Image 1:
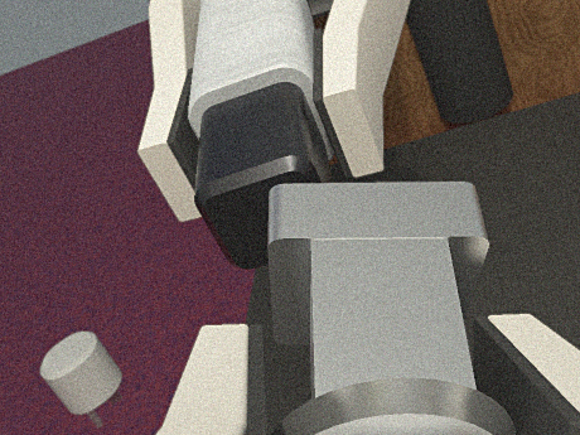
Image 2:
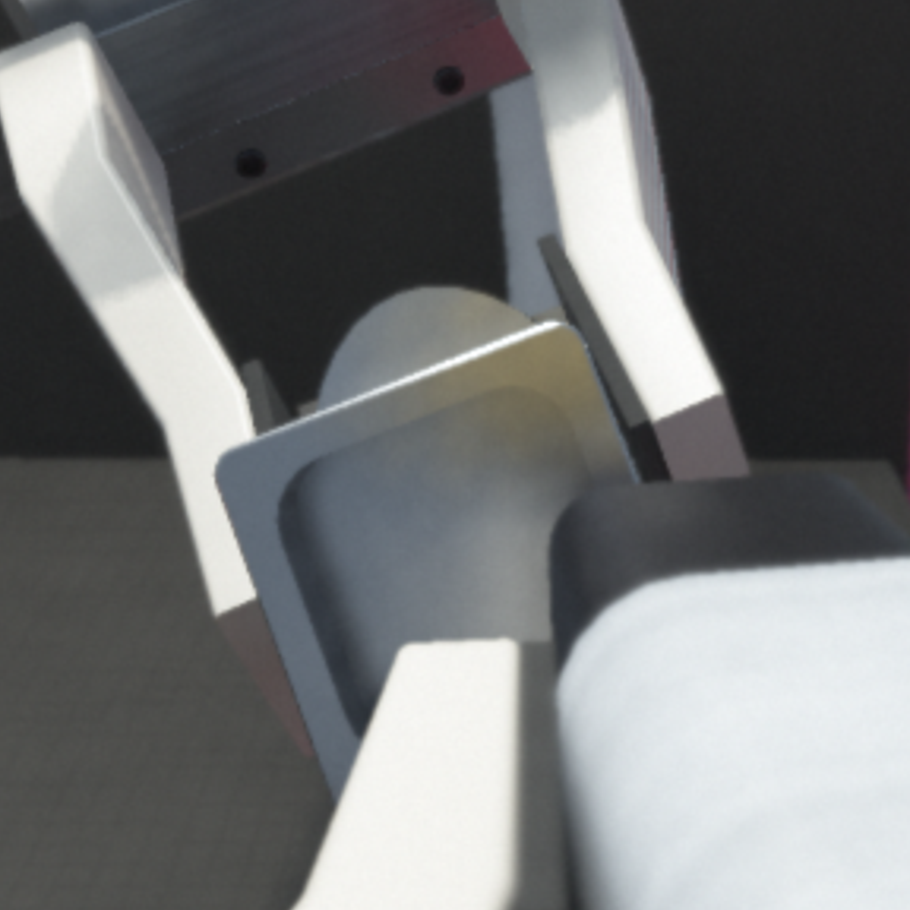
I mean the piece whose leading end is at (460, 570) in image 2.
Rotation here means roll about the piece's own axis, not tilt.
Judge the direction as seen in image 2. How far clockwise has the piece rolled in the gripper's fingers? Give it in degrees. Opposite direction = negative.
2
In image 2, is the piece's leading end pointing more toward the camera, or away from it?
toward
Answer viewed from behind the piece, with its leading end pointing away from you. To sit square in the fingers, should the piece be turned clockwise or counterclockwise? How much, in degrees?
clockwise, 2 deg
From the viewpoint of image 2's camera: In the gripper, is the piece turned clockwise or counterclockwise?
clockwise
